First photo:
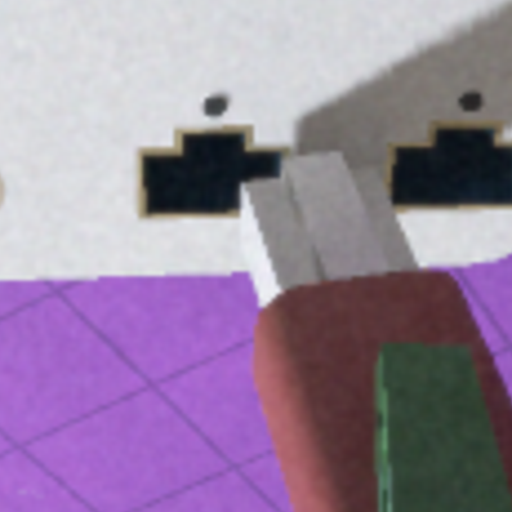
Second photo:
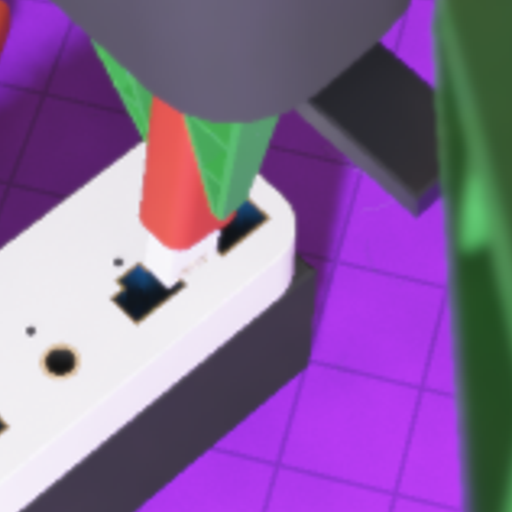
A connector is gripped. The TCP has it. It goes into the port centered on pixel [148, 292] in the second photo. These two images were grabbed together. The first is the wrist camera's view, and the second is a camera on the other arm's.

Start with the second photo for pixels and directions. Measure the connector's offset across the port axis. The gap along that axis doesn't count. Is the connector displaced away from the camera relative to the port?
Yes
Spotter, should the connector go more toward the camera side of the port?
Yes
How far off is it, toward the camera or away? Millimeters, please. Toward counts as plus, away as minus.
-4.7 mm
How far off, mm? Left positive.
-6.4 mm
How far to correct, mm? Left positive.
6.4 mm
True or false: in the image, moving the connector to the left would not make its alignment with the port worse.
True
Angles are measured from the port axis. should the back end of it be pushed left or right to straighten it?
left
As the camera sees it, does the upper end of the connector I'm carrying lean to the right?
Yes
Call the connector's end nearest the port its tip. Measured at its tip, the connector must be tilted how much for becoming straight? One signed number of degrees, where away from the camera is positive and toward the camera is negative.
+4°
